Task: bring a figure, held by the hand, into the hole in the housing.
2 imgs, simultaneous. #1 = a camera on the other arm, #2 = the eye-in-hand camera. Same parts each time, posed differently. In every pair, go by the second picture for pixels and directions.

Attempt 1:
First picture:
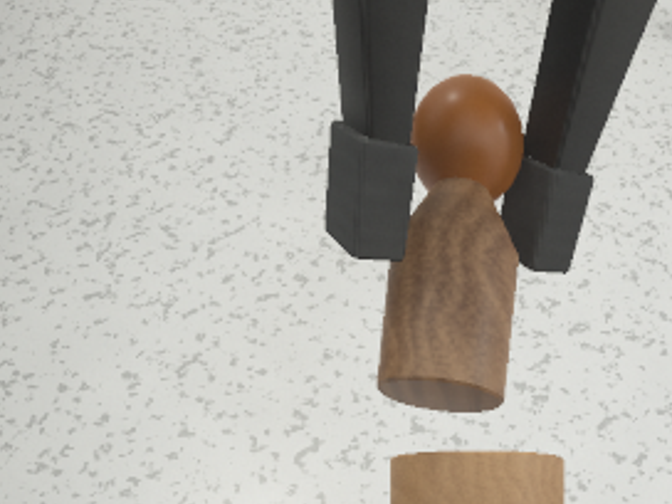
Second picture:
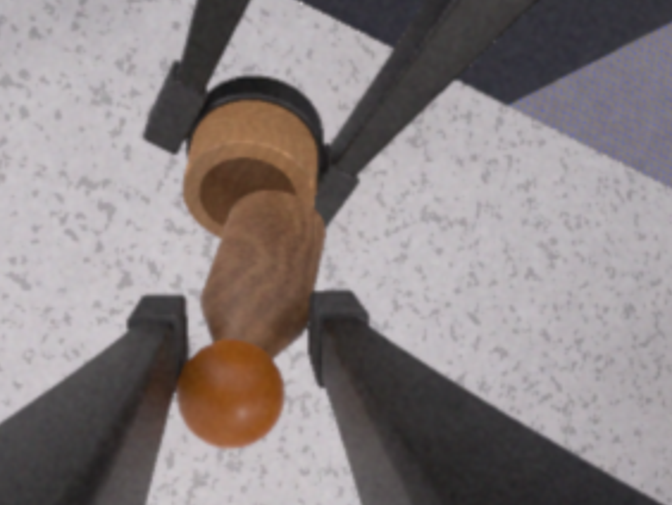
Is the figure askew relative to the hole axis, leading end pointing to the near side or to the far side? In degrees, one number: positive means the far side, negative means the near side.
-1

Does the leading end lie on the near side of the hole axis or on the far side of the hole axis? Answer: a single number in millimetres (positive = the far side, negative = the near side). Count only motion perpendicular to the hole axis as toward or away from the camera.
-1

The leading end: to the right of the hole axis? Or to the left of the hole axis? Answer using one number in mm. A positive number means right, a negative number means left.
7

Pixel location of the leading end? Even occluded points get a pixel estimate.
(277, 228)

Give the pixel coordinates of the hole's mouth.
(247, 198)

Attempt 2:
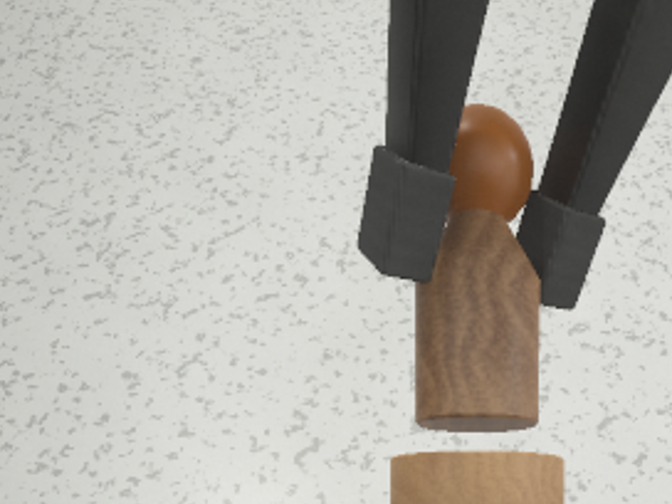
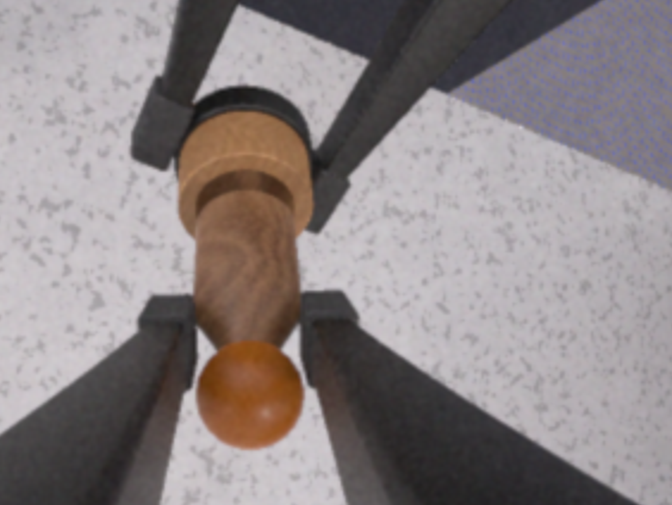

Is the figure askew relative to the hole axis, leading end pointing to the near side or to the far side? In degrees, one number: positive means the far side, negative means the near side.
0

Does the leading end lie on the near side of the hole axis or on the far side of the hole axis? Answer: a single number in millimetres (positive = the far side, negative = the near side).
0

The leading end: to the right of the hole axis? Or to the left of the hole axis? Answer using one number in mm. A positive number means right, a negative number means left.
0

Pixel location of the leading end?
(245, 228)

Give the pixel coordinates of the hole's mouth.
(245, 210)

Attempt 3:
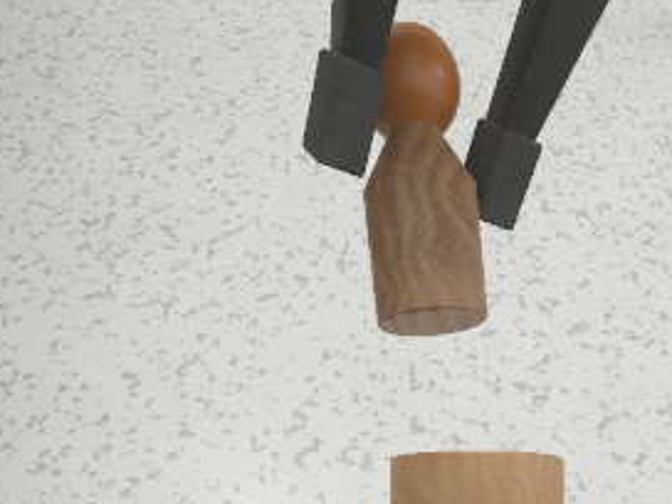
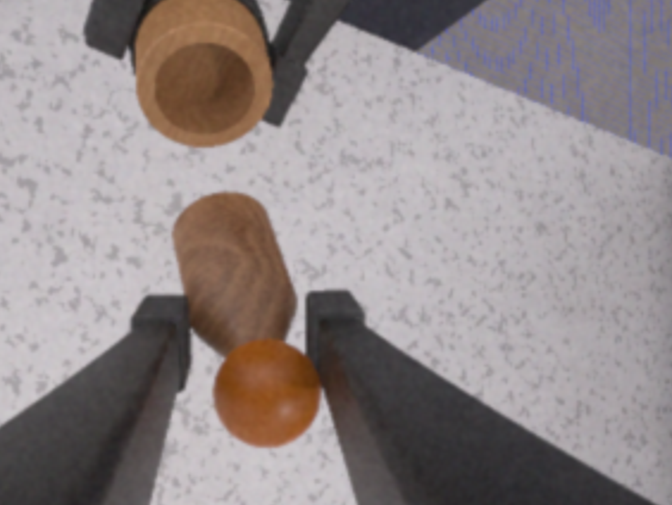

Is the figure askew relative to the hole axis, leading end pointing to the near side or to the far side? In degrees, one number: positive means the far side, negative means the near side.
0

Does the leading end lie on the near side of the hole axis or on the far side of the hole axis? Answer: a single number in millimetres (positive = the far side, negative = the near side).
17

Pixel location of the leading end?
(220, 229)

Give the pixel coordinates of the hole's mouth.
(205, 91)

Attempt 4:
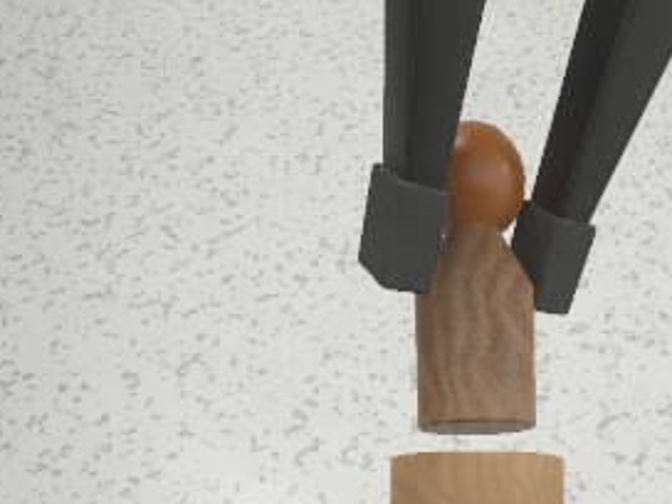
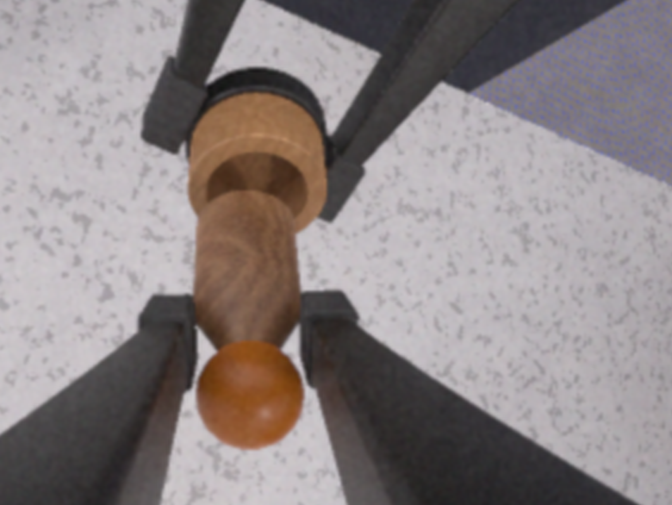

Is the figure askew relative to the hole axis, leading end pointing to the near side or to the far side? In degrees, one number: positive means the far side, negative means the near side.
0

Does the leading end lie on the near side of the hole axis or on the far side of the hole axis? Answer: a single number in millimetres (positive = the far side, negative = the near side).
4

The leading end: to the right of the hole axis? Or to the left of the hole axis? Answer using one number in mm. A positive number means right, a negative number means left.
-2

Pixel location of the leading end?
(245, 228)

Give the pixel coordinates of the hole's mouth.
(256, 194)

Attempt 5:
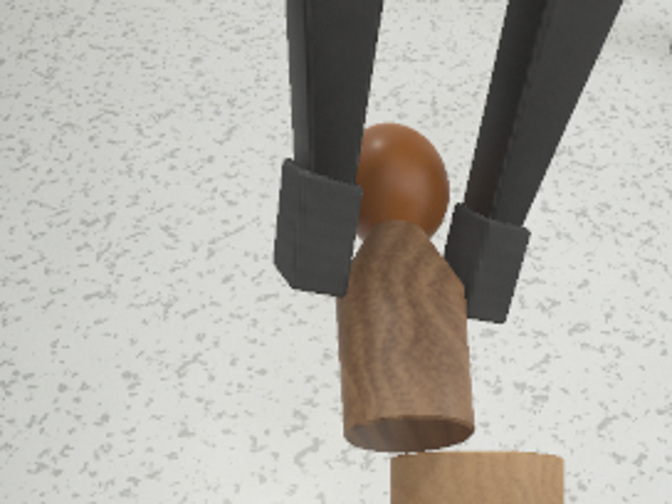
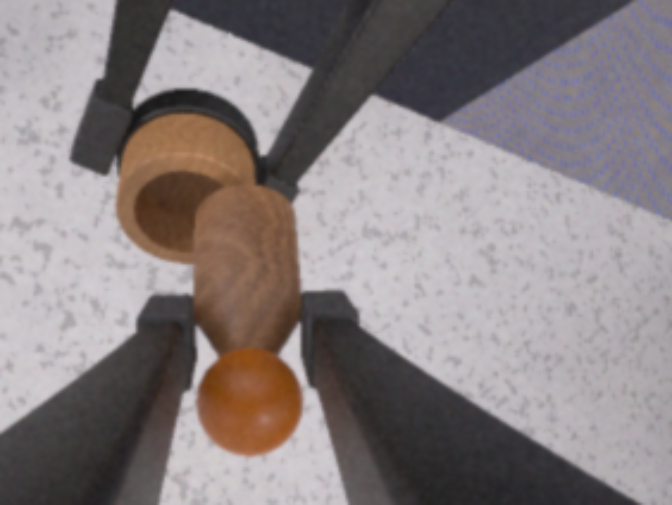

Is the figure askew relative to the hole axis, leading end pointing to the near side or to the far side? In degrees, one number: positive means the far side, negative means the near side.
-9

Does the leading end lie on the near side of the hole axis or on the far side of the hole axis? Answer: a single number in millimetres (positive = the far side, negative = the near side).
-2

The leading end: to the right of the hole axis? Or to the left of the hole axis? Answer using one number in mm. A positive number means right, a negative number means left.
13

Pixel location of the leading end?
(245, 219)

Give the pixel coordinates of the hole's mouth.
(185, 214)
